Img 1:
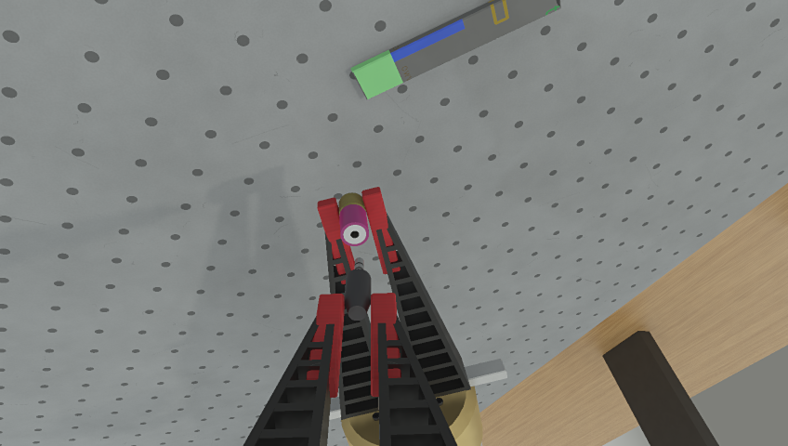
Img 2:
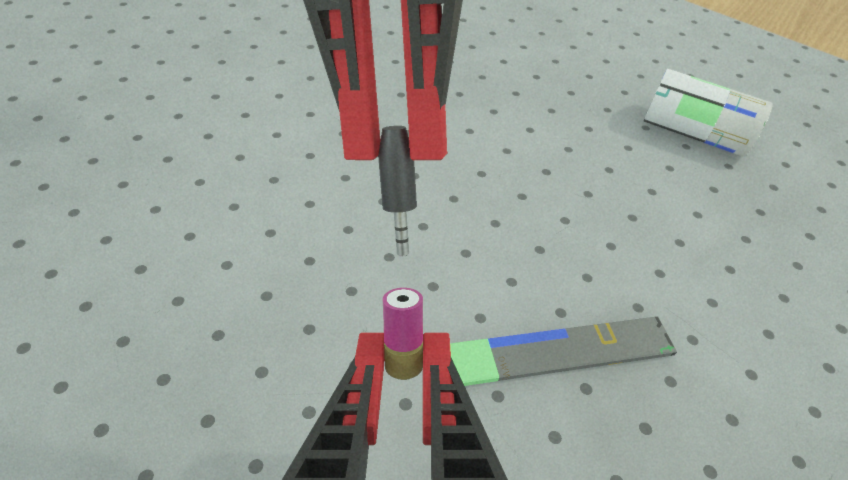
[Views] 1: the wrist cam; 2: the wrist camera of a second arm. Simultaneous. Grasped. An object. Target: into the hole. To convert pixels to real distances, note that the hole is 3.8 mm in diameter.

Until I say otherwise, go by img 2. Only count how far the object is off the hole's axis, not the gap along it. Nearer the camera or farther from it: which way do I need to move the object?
Farther from it.

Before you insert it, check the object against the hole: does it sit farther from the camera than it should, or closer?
Closer

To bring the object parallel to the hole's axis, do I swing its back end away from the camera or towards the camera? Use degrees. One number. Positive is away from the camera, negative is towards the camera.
-6.9

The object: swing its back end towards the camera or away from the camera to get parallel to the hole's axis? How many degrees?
towards, 6.9°

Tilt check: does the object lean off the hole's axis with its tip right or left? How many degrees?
right, 2.9°

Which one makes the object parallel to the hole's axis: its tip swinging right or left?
left
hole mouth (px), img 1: [354, 234]
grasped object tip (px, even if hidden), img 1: [359, 260]
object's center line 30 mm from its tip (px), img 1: [357, 304]
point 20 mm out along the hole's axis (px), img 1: [357, 262]
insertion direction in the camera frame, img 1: [-0.12, -0.52, 0.84]
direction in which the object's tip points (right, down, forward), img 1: [-0.04, -0.43, 0.90]
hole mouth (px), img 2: [402, 298]
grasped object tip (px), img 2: [403, 255]
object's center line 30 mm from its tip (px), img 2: [395, 148]
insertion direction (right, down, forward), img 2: [0.00, 0.88, 0.47]
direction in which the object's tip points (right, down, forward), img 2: [0.05, 0.93, 0.37]
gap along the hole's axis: 16.0 mm
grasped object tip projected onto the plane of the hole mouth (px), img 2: [403, 302]
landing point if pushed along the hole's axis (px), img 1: [356, 238]

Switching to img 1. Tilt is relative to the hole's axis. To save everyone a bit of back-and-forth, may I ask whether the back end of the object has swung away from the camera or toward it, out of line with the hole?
Toward
